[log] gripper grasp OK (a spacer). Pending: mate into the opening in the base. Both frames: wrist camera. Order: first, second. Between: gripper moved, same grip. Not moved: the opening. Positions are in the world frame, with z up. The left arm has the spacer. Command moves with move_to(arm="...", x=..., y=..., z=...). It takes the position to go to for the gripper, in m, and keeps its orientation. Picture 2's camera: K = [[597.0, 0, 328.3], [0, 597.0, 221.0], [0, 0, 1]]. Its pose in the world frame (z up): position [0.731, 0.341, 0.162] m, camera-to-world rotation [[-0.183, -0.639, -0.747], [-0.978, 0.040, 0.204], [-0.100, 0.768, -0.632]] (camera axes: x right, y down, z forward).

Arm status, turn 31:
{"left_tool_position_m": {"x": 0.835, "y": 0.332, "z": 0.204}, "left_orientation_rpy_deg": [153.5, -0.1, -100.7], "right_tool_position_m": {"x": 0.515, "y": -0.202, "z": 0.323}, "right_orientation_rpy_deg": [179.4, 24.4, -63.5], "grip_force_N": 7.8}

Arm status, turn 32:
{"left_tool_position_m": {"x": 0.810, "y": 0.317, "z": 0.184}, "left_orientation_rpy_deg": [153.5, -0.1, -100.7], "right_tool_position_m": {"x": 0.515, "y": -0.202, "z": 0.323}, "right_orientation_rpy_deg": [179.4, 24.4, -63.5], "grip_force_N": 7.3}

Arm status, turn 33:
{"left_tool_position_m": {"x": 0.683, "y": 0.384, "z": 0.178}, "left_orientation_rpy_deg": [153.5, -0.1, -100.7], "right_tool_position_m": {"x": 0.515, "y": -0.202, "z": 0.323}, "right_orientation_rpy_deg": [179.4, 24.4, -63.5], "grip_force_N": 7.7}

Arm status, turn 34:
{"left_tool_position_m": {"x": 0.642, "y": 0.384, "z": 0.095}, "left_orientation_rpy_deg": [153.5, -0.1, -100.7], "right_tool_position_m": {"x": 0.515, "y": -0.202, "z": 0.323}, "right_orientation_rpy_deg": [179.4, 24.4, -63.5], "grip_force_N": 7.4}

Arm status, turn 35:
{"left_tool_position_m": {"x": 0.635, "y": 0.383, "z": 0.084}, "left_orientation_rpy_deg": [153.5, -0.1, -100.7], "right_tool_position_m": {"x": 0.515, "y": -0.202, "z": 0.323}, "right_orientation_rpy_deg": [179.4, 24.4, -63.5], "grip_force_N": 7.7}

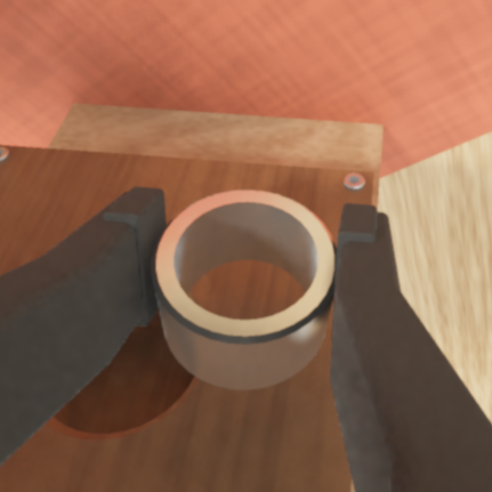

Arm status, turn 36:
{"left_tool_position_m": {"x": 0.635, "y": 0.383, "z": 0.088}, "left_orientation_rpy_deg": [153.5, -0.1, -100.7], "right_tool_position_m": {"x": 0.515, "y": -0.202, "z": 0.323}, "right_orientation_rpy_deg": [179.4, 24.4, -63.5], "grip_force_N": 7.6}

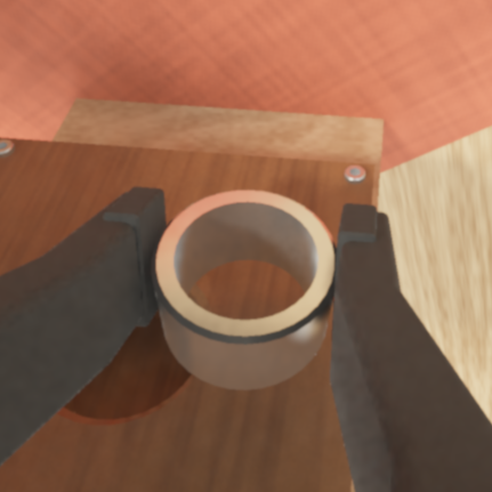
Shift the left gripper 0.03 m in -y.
move_to(arm="left", x=0.635, y=0.353, z=0.088)
